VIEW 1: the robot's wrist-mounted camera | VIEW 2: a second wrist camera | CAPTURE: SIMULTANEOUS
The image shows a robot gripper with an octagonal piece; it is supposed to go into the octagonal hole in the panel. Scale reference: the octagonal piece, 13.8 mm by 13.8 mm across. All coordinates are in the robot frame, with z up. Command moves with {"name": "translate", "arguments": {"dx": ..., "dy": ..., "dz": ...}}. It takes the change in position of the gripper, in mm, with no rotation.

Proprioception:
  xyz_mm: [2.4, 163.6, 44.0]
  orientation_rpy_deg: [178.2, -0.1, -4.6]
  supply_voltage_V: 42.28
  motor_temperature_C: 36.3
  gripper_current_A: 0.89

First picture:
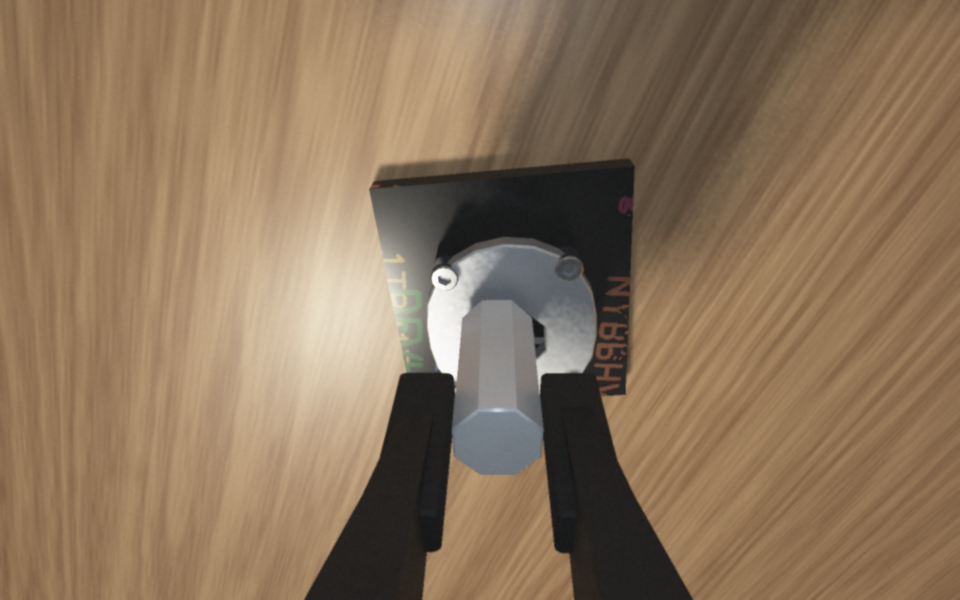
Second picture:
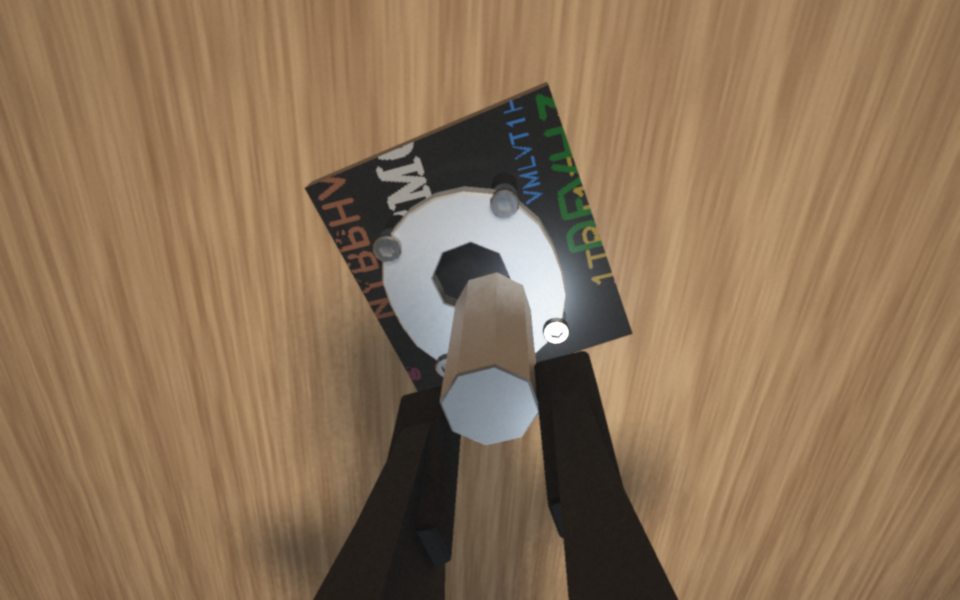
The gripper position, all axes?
[2.4, 163.6, 44.0]
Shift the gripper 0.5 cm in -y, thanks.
{"name": "translate", "arguments": {"dx": 0.0, "dy": -5.0, "dz": 0.0}}
